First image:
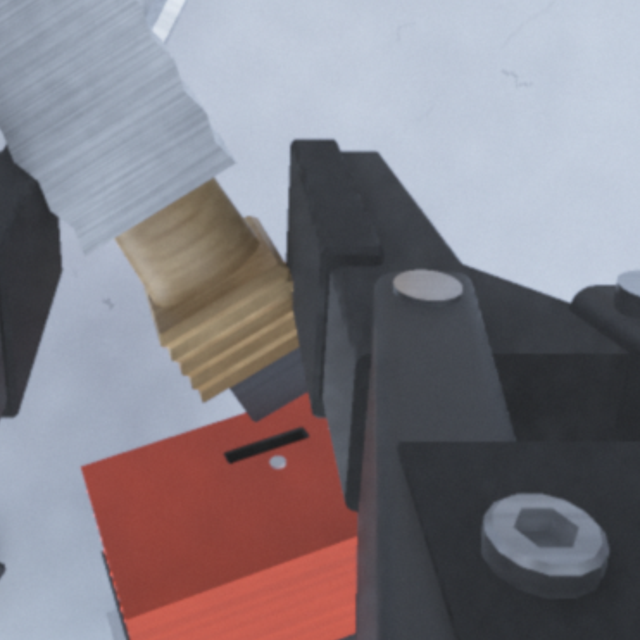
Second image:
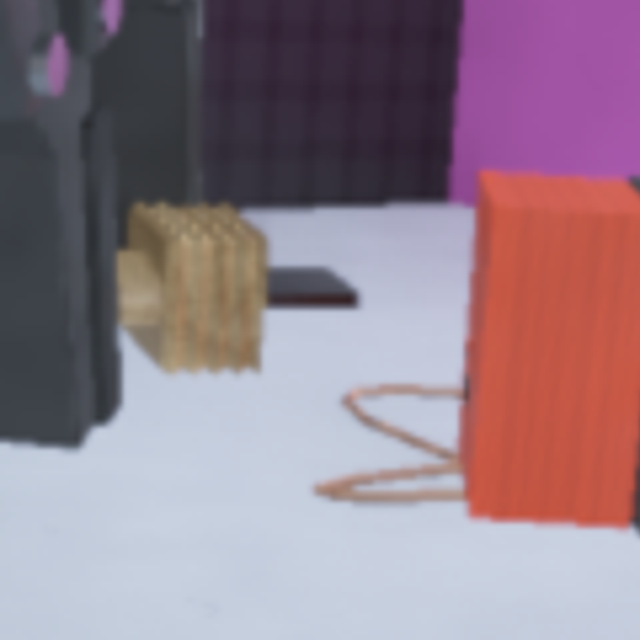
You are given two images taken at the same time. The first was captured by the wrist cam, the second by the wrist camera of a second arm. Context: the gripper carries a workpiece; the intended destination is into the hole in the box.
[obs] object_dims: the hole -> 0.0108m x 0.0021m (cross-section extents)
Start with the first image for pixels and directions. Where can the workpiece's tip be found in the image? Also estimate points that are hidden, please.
(291, 397)
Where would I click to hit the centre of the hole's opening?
(266, 445)
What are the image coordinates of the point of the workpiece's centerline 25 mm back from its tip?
(184, 237)
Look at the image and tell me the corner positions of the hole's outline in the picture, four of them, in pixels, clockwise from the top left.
(225, 453), (301, 427), (308, 436), (230, 462)
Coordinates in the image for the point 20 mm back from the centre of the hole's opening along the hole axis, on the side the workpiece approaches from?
(244, 314)
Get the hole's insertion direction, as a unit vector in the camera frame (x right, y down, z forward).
[0.17, 0.88, 0.44]
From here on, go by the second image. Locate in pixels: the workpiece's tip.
(343, 287)
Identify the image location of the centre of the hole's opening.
(466, 387)
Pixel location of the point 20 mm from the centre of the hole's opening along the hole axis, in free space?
(264, 374)
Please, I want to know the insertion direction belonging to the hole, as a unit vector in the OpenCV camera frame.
[1.00, 0.07, -0.02]
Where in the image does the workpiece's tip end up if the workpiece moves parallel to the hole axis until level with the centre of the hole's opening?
(473, 295)
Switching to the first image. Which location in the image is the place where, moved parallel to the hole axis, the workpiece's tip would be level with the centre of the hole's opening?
(304, 481)
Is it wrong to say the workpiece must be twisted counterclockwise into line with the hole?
No
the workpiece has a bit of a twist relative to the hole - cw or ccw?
cw
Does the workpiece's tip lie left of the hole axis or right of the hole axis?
Right
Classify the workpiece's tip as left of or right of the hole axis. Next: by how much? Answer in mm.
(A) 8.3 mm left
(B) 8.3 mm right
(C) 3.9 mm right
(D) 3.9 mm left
C
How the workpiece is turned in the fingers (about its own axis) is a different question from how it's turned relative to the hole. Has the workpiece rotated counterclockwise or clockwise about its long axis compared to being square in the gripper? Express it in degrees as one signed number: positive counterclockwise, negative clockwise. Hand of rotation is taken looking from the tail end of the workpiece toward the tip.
+13
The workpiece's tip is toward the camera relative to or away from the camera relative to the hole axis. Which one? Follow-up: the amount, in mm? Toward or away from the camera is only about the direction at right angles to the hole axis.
8.0 mm toward
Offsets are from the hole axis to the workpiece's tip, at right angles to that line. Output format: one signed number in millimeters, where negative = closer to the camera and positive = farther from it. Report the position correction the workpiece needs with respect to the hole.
8.0
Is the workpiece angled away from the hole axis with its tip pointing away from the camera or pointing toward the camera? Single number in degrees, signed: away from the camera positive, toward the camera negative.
+5
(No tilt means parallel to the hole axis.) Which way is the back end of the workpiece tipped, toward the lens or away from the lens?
Toward the lens
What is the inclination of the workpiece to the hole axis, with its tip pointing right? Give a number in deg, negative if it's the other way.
+20
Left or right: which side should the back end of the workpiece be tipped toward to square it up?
Right
